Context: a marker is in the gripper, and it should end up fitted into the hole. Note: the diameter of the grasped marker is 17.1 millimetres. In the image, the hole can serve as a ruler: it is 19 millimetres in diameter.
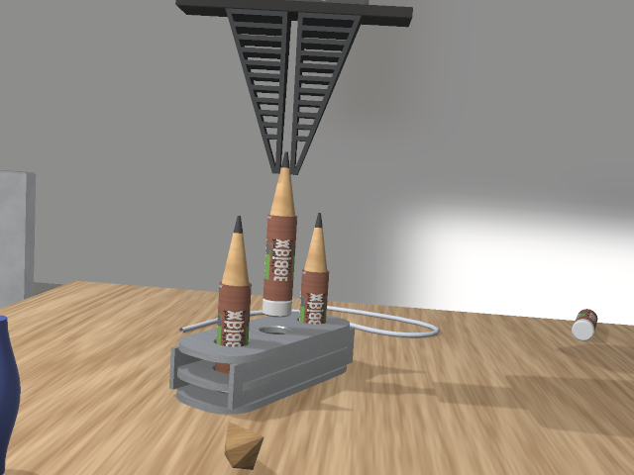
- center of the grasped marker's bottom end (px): (276, 314)
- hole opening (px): (275, 330)
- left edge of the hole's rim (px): (259, 329)
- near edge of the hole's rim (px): (275, 334)
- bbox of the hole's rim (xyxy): [259, 326, 291, 334]
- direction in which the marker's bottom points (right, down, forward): [-0.07, 0.99, 0.11]
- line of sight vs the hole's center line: 75.8°
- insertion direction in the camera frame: [-0.07, 0.99, 0.11]
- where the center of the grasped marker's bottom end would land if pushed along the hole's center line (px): (275, 329)

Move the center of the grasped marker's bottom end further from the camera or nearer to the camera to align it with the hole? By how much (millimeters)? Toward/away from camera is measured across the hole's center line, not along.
Unclear from this view: probably between 4.0 mm nearer and 6.0 mm further. A closer look or another angle would help.

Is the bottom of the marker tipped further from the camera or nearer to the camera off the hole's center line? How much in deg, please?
0.0°
